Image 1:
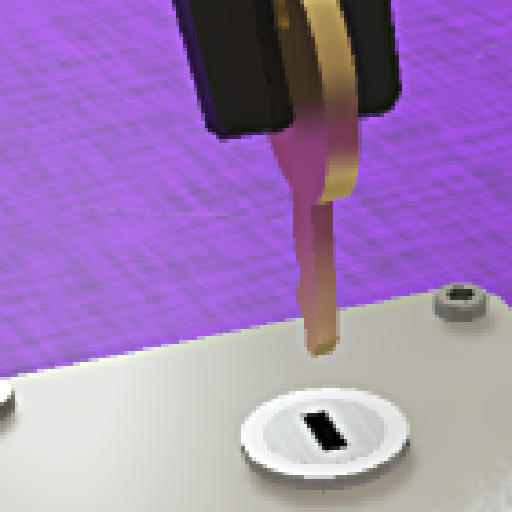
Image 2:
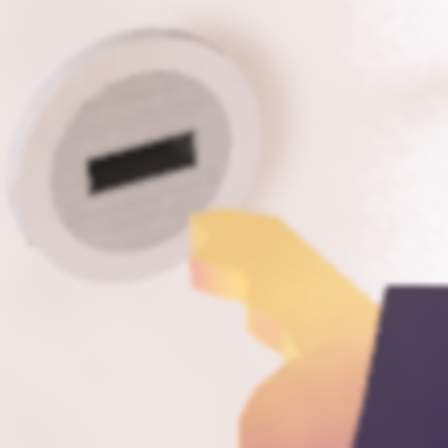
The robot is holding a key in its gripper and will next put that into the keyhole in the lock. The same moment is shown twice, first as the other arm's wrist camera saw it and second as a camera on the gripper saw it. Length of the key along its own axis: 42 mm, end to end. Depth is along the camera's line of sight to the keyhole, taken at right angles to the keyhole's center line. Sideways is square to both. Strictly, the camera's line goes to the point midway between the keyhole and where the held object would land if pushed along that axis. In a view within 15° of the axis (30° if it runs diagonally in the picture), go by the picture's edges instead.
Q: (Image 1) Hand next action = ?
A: It's lined up and straight, so push it straight in.
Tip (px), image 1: [319, 349]
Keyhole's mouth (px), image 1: [324, 431]
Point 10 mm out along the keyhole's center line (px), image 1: [319, 350]
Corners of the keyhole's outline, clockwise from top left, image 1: [300, 416], [325, 410], [349, 446], [324, 452]
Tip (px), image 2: [205, 226]
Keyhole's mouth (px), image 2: [142, 162]
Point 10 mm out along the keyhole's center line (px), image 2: [210, 226]
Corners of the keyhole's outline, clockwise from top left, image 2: [85, 158], [194, 128], [196, 166], [88, 197]
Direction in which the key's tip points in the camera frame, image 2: [-0.54, -0.39, 0.74]
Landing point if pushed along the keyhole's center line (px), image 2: [138, 163]
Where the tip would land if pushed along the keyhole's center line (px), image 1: [323, 430]
